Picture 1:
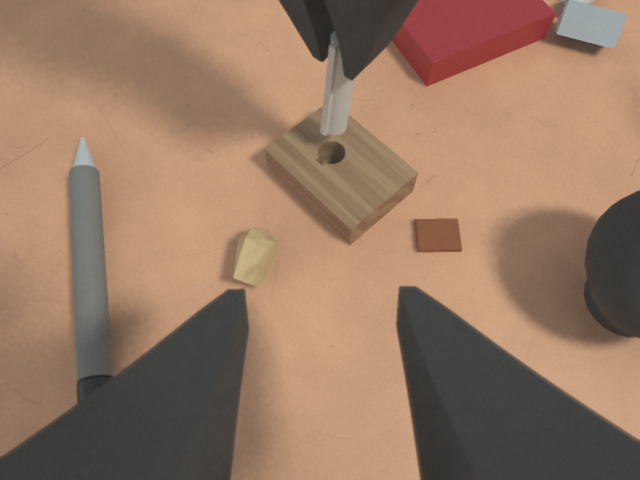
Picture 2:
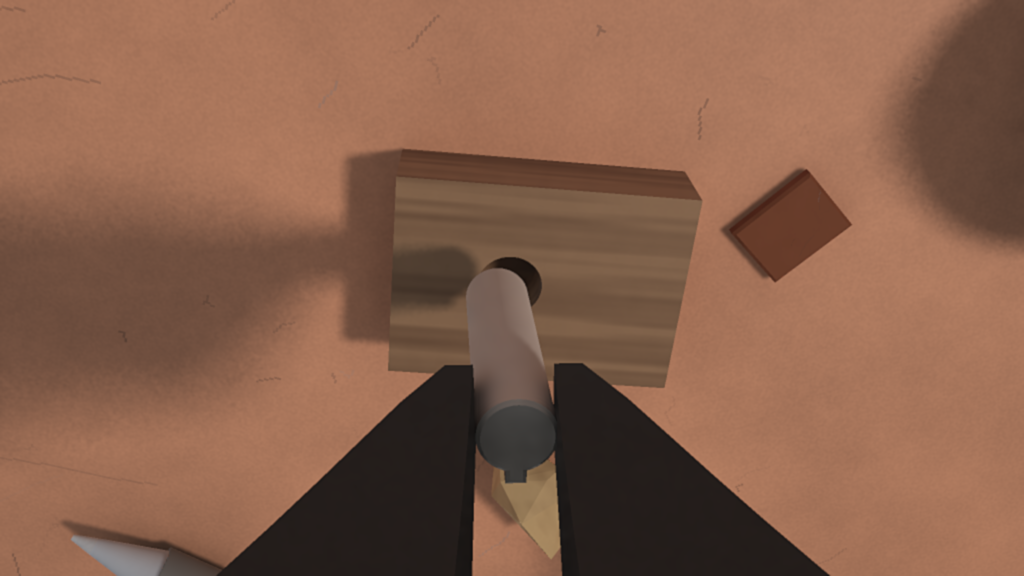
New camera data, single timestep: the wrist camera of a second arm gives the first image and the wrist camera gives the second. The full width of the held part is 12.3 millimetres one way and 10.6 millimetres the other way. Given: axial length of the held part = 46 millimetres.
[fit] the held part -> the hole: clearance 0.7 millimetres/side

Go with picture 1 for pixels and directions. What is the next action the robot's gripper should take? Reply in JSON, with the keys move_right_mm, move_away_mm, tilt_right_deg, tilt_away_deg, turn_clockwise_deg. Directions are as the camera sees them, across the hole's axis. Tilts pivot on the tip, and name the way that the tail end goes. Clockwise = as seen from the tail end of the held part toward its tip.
{"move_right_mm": -0.8, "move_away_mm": -4.9, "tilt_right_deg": -5, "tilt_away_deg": -2, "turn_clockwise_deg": 4}
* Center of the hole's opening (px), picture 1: (331, 152)
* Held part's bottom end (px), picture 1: (333, 126)
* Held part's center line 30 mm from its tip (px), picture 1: (341, 72)
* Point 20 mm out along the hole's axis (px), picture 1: (332, 123)
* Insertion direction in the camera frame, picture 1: [0.02, 0.43, 0.90]
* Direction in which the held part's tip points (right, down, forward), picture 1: [-0.07, 0.46, 0.88]
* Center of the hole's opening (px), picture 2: (509, 286)
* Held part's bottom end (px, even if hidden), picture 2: (496, 295)
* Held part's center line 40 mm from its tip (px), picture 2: (514, 413)
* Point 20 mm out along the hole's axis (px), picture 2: (513, 340)
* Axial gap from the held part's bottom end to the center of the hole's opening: 12.0 mm
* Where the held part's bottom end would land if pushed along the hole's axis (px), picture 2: (495, 265)
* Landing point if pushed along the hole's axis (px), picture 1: (333, 143)
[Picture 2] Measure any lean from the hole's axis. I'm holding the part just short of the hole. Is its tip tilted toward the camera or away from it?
Away from the camera.
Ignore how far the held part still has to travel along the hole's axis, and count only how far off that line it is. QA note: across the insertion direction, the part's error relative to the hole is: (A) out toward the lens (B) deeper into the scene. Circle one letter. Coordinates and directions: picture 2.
A
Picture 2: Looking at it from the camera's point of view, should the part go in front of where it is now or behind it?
behind
